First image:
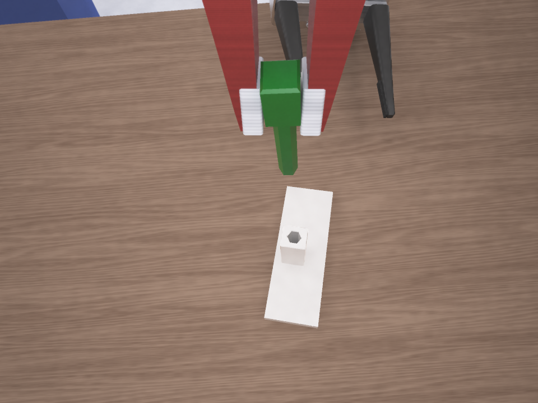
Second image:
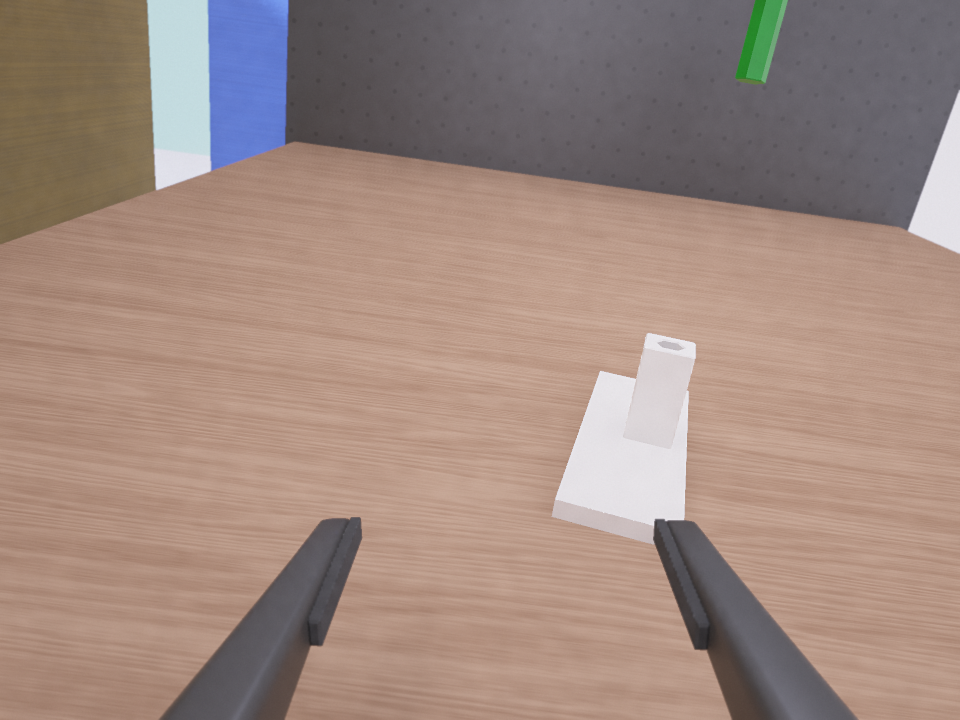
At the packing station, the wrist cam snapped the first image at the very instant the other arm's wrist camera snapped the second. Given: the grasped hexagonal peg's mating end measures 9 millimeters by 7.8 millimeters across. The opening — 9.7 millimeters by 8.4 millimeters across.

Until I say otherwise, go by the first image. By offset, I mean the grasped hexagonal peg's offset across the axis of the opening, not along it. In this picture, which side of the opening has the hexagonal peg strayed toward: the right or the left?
It has strayed toward the left.
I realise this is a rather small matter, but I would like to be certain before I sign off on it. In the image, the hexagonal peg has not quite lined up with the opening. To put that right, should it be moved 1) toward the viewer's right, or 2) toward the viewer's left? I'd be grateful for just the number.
1
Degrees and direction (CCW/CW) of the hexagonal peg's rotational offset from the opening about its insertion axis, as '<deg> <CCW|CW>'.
8.5 CCW
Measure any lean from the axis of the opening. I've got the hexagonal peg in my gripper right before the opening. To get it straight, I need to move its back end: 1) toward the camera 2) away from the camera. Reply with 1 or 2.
2
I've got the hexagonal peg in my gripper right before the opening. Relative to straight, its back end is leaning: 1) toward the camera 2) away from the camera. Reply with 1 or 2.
1
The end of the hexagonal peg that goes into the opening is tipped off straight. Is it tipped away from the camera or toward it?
away
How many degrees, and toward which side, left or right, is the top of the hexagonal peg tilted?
1.9 degrees, left
